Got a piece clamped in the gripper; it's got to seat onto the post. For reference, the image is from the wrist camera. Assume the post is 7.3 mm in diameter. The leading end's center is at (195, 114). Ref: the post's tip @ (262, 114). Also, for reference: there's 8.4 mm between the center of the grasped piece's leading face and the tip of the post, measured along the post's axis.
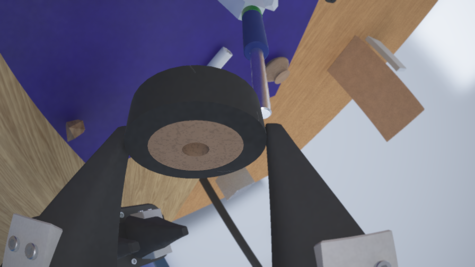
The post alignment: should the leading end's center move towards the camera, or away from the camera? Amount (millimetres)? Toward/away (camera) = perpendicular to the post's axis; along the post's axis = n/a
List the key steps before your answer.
Leading end at (195, 114), post at (262, 114)
Gap along the axis ≈ 8.4 mm
Pushed straight on, it lands at (197, 97)
Its miss has a component of 15.6 px towards the camera
Scale that way ≈ 1.72 px/mm
Offset = 15.6 / 1.72 = 9.1 mm
=> away, 9.1 mm
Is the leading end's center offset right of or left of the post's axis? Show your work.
Leading end at (195, 114), post at (262, 114)
Gap along the axis ≈ 8.4 mm
Pushed straight on, it lands at (197, 97)
Its miss has a component of 65.8 px left
Scale that way ≈ 2.53 px/mm
Offset = 65.8 / 2.53 = 26.0 mm
=> left
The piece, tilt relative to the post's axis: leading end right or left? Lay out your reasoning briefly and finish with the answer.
Leading end at (195, 114)
10 mm back along its center line: (195, 137)
If it were straight, that would be at (192, 136)
The difference has a component of 3.1 px right
At about 2.94 px/mm, that's 3.1 / 2.94 = 1.1 mm
Its back end leans asin(1.1 / 10) = 6° that way, so its leading end points left
=> left
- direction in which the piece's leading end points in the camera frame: [-0.11, -0.82, 0.56]
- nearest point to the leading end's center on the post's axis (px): (264, 130)
